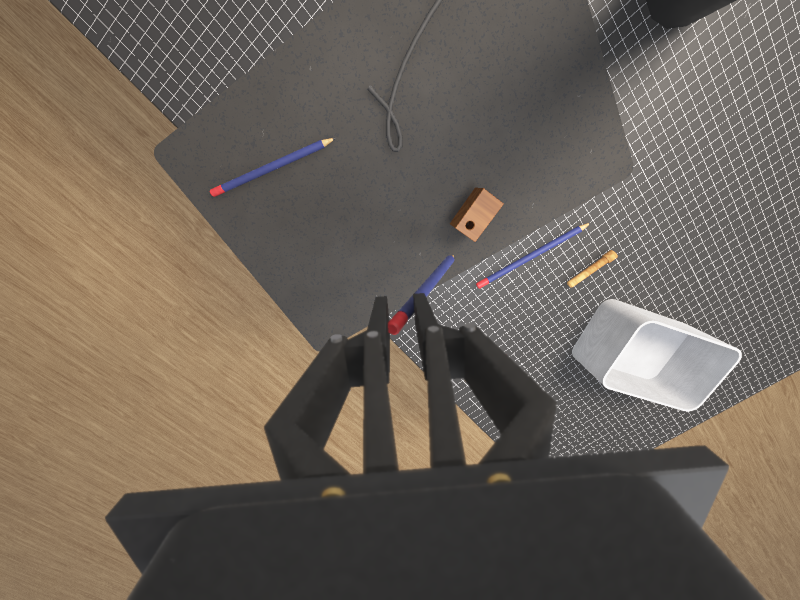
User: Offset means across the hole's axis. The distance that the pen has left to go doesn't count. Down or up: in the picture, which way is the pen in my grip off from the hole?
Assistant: down

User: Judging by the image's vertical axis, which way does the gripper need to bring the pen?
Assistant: Up

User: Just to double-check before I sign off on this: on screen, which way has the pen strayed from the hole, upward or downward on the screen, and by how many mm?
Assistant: Downward, 21 mm

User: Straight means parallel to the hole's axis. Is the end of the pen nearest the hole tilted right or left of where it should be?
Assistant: right

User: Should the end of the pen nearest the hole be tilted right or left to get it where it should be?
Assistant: left

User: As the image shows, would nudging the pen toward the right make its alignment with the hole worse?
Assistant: No

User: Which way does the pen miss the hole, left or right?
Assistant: left

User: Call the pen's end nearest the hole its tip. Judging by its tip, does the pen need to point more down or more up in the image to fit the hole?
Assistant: down

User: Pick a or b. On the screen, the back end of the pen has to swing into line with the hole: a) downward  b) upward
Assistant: b
